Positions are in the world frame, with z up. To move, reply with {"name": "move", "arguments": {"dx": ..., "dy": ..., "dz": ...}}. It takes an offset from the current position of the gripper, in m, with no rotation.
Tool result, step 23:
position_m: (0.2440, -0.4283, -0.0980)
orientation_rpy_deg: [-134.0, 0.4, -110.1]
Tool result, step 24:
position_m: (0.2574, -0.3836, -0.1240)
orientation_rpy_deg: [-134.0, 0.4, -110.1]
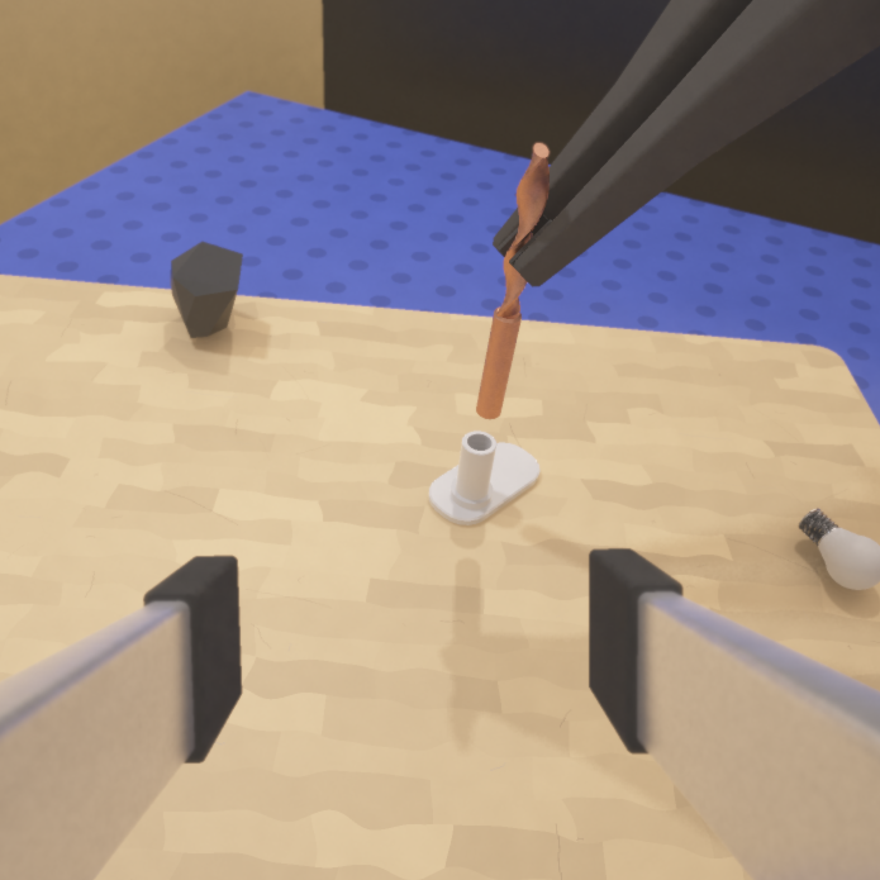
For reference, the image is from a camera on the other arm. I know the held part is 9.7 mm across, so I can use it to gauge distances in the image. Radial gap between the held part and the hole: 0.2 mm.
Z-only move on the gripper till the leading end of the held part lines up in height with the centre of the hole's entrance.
{"name": "move", "arguments": {"dx": 0.0000, "dy": 0.0000, "dz": -0.0194}}

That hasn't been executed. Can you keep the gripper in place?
{"name": "move", "arguments": {"dx": 0.0000, "dy": 0.0000, "dz": 0.0000}}
